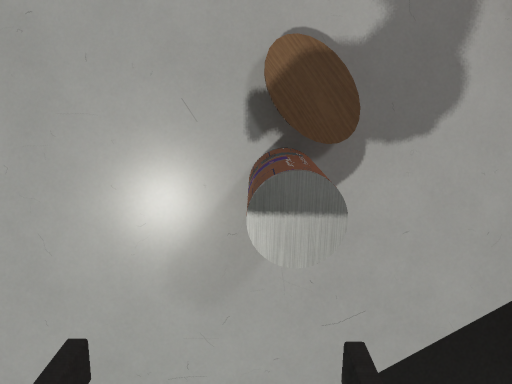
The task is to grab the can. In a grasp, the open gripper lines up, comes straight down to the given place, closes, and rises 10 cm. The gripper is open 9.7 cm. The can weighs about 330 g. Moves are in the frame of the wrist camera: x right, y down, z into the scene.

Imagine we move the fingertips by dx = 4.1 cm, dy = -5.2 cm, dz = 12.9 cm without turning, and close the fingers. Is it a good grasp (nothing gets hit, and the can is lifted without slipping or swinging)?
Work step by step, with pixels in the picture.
Open fingertips: [223, 209] and [361, 211]
Their height above the table: 9.9 cm
Way in: clear.
The fingers overlap it by 2.3 cm from their tips.
Width at the pads: 6.5 cm
Once gripped, the pads press on it head-on.
Weight: about 330 g
Center of mass: [289, 198], 0.1 cm horizontally from the middle of where it's gripped
The pads can hold that.
Answer: Yes
